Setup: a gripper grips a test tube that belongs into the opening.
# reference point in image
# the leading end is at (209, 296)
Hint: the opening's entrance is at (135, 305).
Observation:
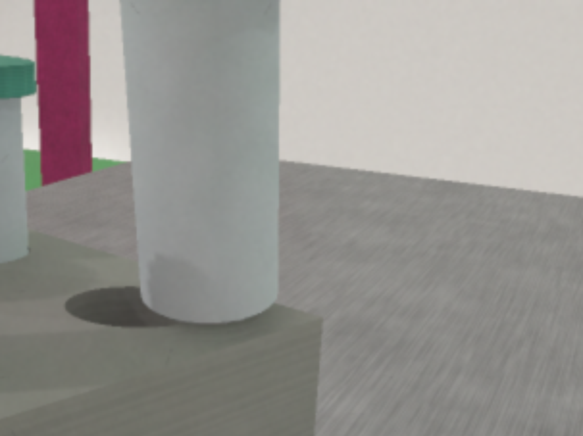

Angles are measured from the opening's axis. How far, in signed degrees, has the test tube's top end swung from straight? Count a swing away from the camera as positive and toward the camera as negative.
-9.0°
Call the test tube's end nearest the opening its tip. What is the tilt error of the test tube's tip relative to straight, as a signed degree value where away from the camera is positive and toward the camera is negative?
+9.0°
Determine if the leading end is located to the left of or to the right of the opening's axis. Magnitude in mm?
Right, 14.3 mm
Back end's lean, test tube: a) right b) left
b
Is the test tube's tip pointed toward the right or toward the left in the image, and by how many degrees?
Toward the right, 3.4°
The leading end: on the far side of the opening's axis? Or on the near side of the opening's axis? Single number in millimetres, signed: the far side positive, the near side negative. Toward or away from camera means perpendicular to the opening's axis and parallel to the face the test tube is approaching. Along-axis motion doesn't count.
-1.9
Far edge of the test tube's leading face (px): (207, 271)
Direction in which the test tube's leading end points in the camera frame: [-0.03, 0.82, 0.57]
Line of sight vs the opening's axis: 73.0 degrees
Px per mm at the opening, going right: 5.2
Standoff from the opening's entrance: 2.9 mm
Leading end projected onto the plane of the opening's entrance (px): (209, 311)
